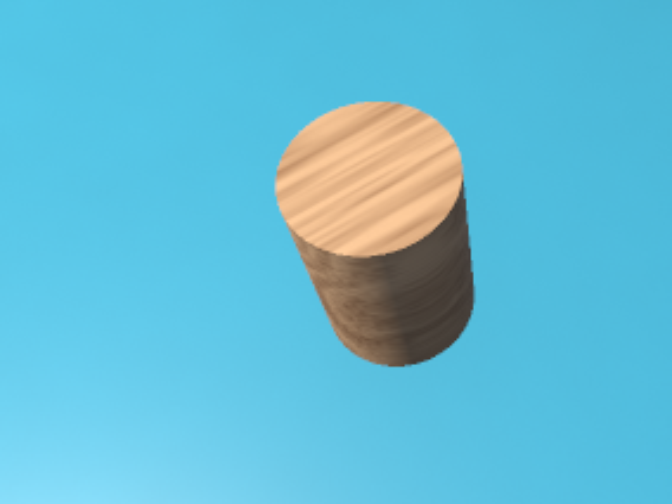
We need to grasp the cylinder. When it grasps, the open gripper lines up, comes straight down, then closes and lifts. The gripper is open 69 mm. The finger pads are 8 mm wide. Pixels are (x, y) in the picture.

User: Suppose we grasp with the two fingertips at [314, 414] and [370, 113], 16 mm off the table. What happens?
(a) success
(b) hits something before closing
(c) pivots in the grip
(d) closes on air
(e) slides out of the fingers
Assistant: a
